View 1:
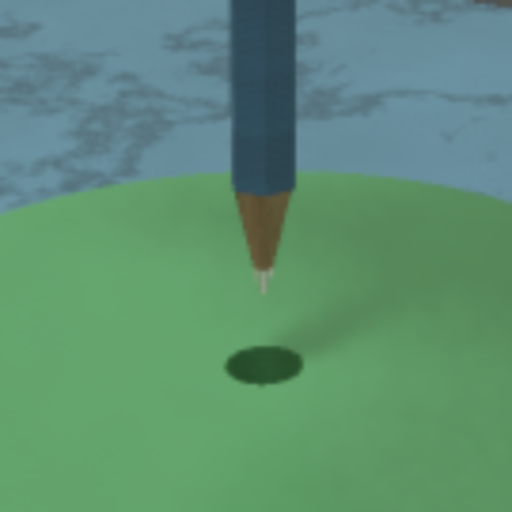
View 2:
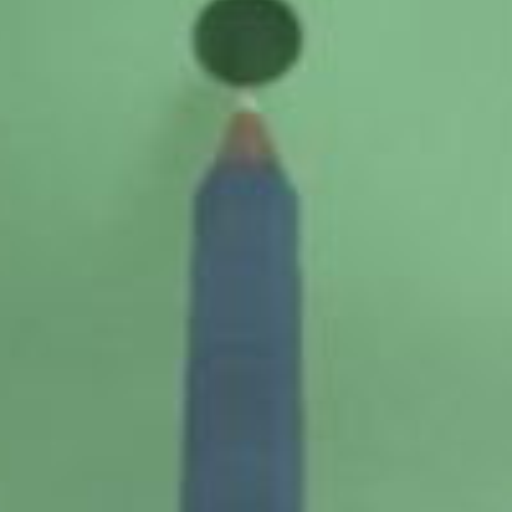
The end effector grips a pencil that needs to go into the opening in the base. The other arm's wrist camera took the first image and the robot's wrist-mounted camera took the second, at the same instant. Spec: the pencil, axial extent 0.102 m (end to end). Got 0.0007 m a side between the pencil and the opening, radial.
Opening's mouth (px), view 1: (264, 365)
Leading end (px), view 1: (263, 293)
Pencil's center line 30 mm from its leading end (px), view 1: (262, 47)
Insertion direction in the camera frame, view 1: [0.02, 0.91, 0.41]
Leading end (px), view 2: (247, 98)
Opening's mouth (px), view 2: (247, 38)
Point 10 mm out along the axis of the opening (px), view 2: (247, 96)
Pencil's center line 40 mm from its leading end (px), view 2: (243, 418)
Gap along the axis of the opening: 9 mm
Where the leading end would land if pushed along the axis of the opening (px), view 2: (247, 44)
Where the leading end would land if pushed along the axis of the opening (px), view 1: (265, 363)
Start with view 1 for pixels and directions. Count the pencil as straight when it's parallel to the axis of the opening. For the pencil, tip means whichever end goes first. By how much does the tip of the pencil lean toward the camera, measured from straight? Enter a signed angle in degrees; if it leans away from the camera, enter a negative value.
3°
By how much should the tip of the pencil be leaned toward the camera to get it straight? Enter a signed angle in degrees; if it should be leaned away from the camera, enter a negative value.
-3°
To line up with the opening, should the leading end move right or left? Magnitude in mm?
0 mm
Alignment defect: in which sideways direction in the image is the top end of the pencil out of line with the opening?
Right
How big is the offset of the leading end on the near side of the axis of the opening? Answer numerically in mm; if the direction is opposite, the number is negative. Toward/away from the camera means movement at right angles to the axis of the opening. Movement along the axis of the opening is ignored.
0
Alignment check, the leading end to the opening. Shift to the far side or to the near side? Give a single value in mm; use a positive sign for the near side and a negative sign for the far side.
0
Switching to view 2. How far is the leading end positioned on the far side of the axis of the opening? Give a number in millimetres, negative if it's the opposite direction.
1
